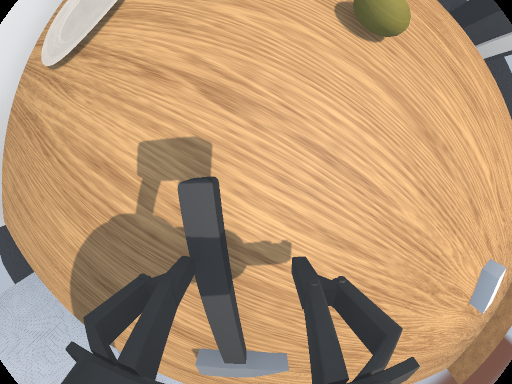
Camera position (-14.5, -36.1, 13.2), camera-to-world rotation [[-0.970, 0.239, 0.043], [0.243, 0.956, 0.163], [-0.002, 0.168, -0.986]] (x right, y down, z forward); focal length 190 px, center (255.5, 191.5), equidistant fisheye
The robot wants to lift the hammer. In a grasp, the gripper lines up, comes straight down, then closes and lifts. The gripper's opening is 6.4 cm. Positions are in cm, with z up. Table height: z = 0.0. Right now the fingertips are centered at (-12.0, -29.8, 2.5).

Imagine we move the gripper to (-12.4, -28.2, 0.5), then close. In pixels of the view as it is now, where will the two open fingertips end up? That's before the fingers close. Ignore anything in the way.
(214, 267) and (296, 266)

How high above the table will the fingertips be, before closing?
0.5 cm

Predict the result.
A finger hits the hammer on the way in.
